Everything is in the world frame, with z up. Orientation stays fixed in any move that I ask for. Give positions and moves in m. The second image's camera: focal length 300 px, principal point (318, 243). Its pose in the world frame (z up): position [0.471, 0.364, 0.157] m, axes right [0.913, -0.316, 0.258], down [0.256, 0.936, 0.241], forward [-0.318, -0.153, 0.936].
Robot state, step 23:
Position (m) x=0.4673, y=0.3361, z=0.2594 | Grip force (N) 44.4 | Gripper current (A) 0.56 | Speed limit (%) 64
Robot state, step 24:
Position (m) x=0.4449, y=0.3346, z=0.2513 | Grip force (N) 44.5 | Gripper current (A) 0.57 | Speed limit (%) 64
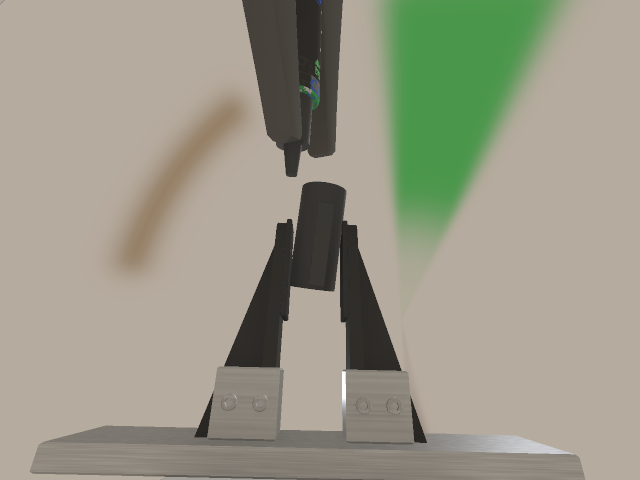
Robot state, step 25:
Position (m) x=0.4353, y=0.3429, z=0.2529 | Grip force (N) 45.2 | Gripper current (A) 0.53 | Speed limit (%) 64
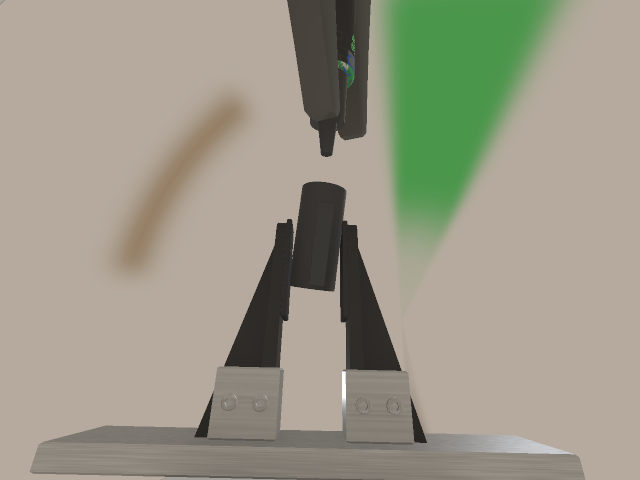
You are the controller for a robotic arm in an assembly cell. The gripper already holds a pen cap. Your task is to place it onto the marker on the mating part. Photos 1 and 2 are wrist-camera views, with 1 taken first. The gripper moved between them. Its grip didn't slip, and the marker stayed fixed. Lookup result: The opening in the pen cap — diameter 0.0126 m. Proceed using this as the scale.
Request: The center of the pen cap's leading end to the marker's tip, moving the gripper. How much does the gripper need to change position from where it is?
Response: x=0.0026, y=-0.0056, z=-0.0146
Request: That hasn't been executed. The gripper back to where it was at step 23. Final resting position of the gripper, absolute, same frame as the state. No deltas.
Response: x=0.4673, y=0.3361, z=0.2594
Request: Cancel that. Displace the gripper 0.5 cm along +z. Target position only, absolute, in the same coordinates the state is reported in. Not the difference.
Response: x=0.4353, y=0.3429, z=0.2579
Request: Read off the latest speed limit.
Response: 64%
